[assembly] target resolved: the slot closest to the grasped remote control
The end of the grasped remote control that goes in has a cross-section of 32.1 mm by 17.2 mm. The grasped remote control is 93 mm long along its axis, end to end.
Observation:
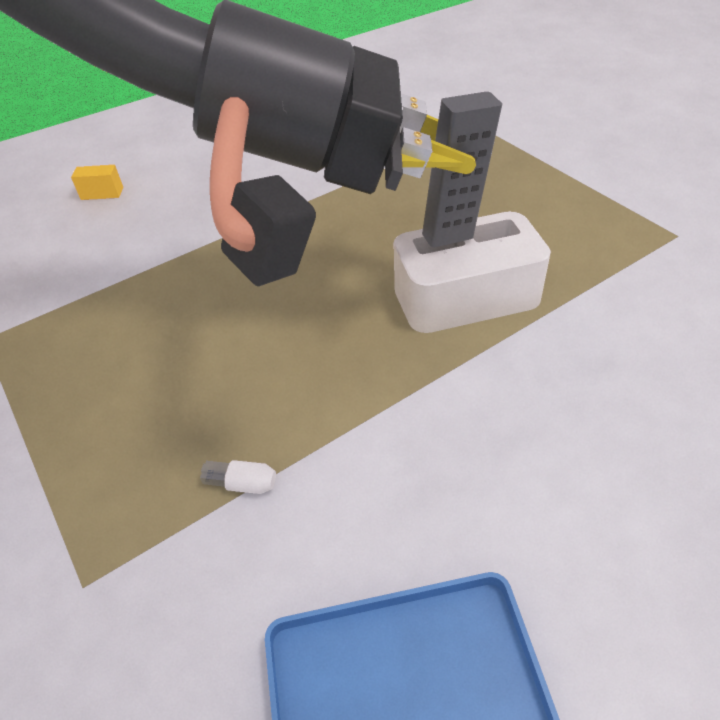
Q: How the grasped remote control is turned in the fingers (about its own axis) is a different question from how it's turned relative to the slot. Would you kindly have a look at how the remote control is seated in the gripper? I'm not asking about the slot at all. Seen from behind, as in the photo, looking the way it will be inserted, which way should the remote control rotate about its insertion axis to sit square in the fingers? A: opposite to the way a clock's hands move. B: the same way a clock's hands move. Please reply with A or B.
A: B
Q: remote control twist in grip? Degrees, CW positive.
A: -21.8°
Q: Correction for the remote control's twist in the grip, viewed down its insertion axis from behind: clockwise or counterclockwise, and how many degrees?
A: Clockwise 21.8°
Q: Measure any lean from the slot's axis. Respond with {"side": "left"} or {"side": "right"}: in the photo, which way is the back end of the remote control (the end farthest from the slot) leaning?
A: {"side": "right"}
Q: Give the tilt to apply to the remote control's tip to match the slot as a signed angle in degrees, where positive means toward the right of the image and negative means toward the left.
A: +5.8°
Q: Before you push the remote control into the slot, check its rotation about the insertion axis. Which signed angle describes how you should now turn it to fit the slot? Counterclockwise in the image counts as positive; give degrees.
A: -6.8°
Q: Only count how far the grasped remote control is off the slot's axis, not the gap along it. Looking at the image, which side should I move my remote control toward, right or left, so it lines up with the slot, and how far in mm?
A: Left, 5.7 mm
